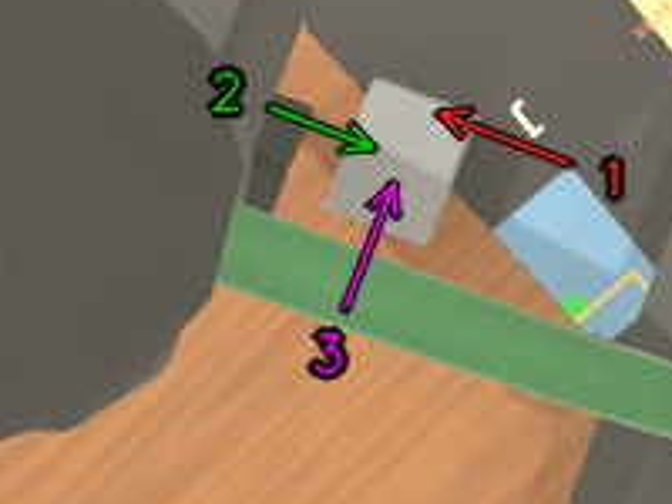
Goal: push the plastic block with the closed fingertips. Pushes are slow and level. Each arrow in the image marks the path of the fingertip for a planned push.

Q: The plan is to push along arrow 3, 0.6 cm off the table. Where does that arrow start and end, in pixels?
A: From [344, 309] to [393, 185]

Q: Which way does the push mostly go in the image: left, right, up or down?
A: up

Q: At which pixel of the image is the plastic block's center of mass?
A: [402, 160]

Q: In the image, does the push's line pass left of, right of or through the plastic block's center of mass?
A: Through it

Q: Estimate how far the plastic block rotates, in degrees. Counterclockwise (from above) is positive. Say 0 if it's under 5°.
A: 0
